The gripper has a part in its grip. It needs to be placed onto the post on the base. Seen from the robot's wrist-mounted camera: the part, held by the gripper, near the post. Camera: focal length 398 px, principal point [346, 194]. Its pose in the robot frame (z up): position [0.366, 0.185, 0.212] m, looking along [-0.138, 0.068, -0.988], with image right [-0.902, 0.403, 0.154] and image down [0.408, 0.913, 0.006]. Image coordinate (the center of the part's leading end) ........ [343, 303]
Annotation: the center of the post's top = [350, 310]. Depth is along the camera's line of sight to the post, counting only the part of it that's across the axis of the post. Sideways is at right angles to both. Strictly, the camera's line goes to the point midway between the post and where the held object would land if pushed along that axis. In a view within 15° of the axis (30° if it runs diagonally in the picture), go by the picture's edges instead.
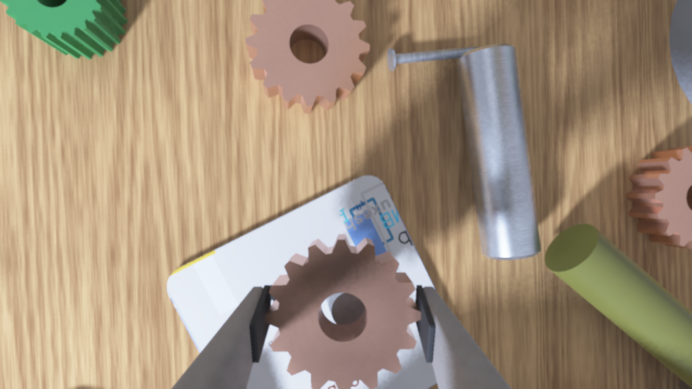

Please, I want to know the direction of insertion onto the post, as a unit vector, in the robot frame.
[0.00, 0.00, -1.00]
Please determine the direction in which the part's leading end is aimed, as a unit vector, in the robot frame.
[-0.14, 0.06, -0.99]
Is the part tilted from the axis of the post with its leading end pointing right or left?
Right
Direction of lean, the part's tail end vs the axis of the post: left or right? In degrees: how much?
Left, 8°
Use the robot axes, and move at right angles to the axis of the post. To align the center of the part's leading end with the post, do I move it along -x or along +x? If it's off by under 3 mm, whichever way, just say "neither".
neither
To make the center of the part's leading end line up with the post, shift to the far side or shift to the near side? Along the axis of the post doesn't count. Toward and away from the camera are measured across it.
Far side
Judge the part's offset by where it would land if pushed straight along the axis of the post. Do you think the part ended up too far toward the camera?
Yes
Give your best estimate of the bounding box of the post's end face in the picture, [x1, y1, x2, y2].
[331, 291, 368, 329]
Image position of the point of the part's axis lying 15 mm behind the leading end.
[342, 316]
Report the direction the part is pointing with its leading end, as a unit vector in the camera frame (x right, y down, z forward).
[0.00, -0.01, 1.00]
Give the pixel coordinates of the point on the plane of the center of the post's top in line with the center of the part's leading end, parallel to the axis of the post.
[340, 298]
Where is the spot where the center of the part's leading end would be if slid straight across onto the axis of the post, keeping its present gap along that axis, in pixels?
[352, 315]
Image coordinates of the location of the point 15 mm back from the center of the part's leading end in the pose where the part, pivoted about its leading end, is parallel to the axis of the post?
[350, 316]
